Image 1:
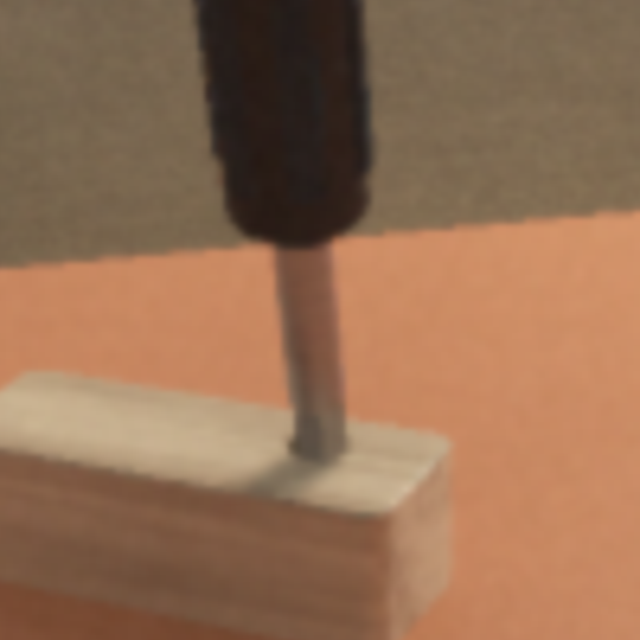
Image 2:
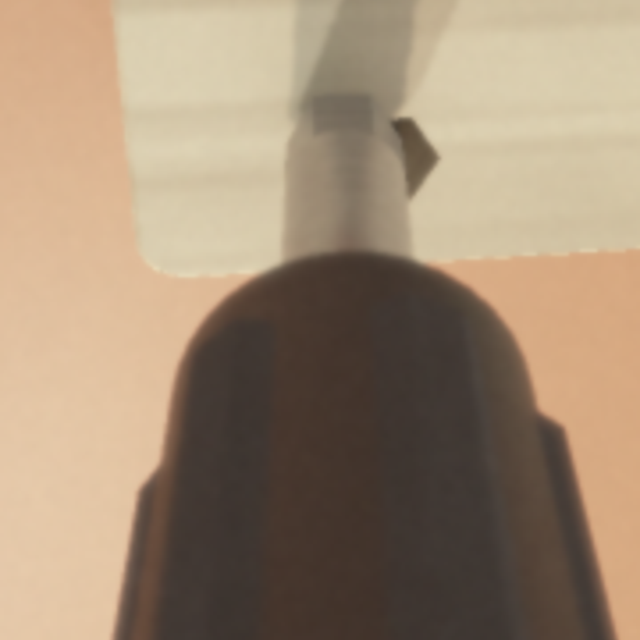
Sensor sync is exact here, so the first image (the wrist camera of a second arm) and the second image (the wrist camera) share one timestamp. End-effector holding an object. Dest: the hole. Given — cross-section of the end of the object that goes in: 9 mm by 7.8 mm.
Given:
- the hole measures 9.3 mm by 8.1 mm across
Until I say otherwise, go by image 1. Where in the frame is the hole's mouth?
(312, 443)
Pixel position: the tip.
(322, 448)
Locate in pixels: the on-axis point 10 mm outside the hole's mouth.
(309, 384)
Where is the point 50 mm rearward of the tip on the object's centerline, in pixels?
(294, 170)
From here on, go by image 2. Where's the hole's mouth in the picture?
(382, 161)
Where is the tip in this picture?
(343, 139)
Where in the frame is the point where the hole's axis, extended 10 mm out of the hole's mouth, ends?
(396, 237)
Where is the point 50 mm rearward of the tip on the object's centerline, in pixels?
(354, 467)
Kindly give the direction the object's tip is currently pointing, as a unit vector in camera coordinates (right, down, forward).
[-0.02, -0.38, 0.92]
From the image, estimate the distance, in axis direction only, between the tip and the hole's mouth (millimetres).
1.1 mm
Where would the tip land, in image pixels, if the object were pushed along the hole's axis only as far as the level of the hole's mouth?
(342, 131)
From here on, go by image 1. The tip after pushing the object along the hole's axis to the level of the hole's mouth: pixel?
(322, 455)
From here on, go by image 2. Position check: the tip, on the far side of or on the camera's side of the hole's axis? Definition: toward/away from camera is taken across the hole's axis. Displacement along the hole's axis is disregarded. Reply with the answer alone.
Camera's side
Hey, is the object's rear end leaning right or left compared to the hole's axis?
Left
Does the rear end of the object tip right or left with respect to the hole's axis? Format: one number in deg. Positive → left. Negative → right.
2
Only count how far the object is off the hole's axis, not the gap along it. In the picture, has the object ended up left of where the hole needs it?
Yes
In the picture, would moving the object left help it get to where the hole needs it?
No
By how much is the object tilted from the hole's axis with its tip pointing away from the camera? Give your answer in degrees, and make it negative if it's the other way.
14
